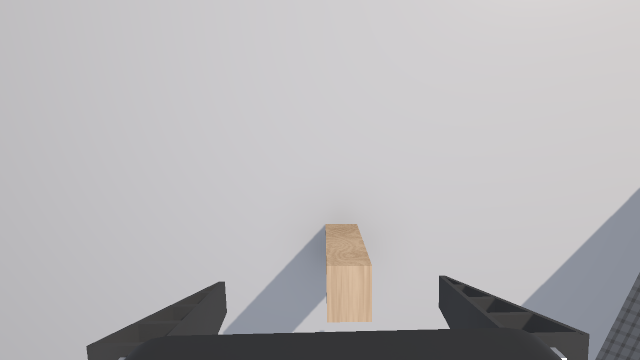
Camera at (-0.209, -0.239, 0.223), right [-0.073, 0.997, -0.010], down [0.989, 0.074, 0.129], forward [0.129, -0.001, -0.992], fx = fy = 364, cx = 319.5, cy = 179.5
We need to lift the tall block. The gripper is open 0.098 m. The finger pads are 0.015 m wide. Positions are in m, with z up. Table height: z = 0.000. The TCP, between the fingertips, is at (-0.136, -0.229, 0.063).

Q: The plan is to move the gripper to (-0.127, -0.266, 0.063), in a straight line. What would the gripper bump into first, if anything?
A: The tall block

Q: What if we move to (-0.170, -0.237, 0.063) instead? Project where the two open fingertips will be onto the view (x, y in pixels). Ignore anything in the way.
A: (211, 224) and (430, 217)

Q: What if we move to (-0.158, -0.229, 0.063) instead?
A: (227, 249) and (444, 243)

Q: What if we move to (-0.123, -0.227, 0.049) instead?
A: (238, 308) and (432, 303)

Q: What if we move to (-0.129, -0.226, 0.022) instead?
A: (249, 277) and (420, 272)

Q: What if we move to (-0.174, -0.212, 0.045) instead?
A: (274, 211) and (472, 205)

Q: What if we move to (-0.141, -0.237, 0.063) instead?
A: (209, 284) and (423, 279)

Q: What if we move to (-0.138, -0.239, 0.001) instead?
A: (237, 247) and (393, 243)

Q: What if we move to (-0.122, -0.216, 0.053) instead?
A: (257, 316) and (456, 311)
